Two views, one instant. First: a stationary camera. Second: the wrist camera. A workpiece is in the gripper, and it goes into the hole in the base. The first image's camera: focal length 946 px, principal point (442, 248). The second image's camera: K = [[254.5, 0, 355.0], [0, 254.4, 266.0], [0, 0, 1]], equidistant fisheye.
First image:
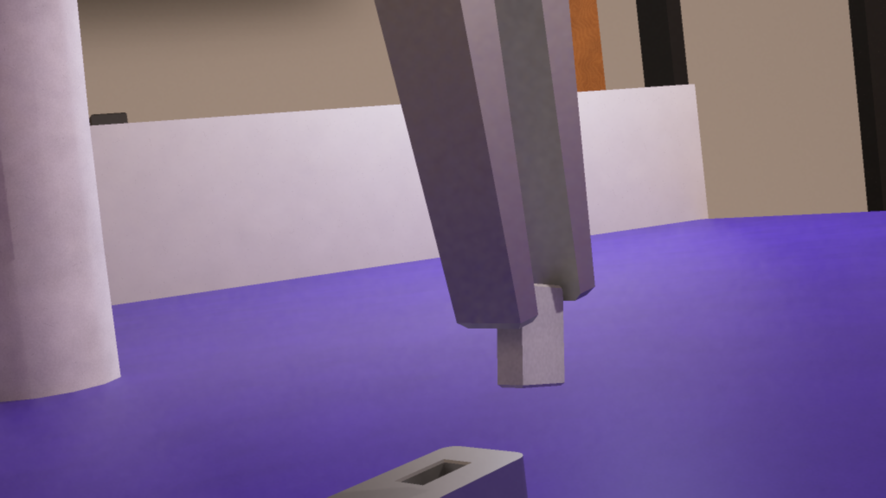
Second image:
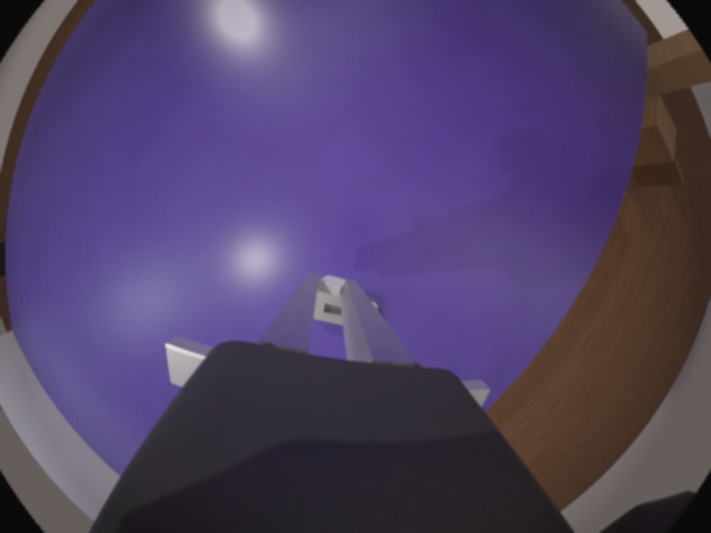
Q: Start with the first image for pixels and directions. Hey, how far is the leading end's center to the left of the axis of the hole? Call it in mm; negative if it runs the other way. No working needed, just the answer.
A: -22.6

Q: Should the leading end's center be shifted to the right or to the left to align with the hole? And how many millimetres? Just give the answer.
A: left, 22.6 mm

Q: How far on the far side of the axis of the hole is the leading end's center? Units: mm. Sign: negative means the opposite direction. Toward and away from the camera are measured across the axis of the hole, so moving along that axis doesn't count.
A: -16.5

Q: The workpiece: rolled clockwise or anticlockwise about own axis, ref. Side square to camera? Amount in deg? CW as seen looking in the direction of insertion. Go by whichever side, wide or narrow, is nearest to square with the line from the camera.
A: clockwise, 35°

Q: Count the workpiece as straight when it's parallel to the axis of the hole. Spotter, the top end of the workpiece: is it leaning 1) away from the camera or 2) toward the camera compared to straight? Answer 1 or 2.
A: 1

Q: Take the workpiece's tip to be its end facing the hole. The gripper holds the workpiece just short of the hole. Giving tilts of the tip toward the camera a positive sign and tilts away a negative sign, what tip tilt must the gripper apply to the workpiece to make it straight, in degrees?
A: -9°

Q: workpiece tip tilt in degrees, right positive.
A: -6

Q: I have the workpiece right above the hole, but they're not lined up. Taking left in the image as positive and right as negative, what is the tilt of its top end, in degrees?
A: -6°
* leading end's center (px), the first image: (531, 386)
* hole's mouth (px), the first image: (433, 471)
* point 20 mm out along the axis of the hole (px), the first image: (423, 382)
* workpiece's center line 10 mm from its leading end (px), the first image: (531, 336)
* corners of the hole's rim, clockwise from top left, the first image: (397, 480), (444, 459), (468, 462), (422, 484)
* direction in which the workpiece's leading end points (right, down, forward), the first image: [0.01, 1.00, -0.10]
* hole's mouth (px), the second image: (334, 310)
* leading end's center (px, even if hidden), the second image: (337, 281)
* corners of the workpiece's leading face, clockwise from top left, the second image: (328, 275), (347, 280), (346, 287), (327, 282)
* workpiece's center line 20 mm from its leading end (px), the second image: (328, 289)
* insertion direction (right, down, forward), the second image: [0.00, -0.18, 0.98]
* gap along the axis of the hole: 19.9 mm
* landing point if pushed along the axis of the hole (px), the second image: (339, 275)
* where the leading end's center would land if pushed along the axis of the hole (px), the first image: (542, 482)
